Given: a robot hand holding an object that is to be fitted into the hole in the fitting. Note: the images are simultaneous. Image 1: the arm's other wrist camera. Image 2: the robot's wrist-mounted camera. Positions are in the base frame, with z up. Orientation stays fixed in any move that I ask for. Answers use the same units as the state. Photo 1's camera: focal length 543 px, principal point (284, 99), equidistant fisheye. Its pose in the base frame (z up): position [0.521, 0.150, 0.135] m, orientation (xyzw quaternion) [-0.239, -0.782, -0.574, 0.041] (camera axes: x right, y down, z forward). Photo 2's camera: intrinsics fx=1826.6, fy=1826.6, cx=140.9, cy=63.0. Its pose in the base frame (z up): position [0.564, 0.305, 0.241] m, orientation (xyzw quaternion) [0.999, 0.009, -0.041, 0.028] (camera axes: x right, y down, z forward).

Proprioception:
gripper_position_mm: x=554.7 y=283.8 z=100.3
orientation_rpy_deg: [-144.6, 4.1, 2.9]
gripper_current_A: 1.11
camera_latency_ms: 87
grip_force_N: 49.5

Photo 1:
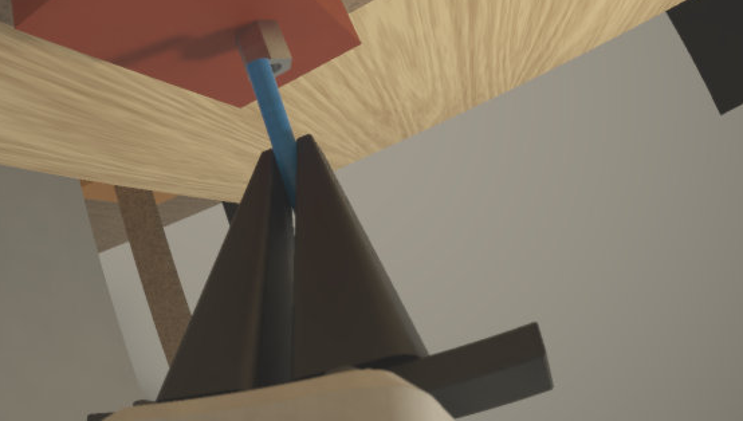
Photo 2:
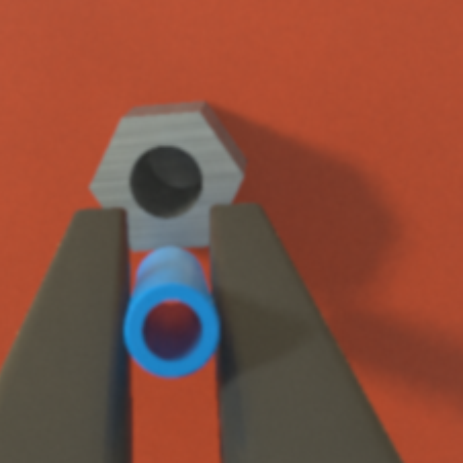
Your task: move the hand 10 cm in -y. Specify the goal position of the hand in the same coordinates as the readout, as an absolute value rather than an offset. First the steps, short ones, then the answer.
Now at x=554.7 y=283.8 z=100.3
Move by x=0.0 y=-100.0 z=0.0
x: 554.7 + 0.0 = 554.7
y: 283.8 - 100.0 = 183.8
z: 100.3 + 0.0 = 100.3
Final answer: x=554.7 y=183.8 z=100.3
